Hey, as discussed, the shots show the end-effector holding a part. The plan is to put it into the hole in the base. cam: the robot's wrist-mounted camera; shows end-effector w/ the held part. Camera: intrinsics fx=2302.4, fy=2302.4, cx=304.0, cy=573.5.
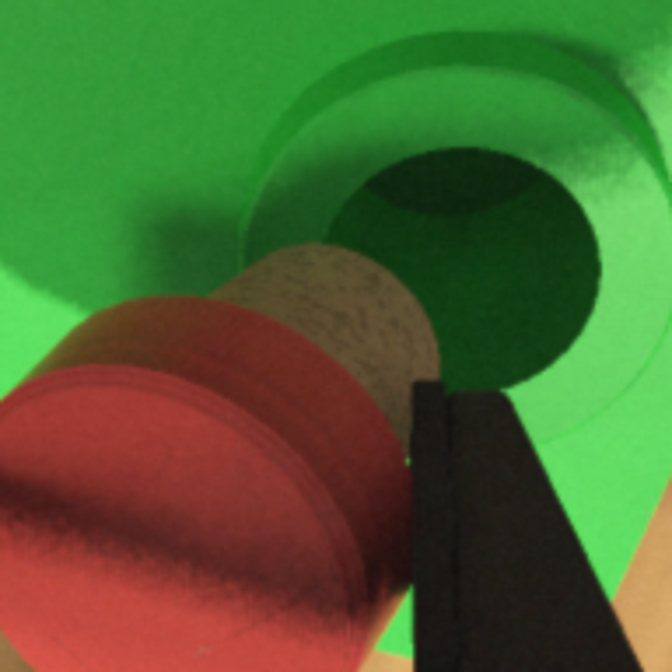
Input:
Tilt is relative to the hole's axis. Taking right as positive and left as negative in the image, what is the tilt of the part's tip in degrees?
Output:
20.5°

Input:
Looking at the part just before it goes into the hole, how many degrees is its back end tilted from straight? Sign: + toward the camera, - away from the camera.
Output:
+1.9°

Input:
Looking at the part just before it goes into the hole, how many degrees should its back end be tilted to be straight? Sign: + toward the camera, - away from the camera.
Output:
-1.9°

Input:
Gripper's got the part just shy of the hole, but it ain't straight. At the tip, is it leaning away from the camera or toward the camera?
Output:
Away

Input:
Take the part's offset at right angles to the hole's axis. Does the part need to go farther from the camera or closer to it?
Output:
Closer to the camera, by 2.6 mm.

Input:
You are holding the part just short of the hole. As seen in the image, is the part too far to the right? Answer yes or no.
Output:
No

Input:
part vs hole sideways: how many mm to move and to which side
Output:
9.0 mm, right
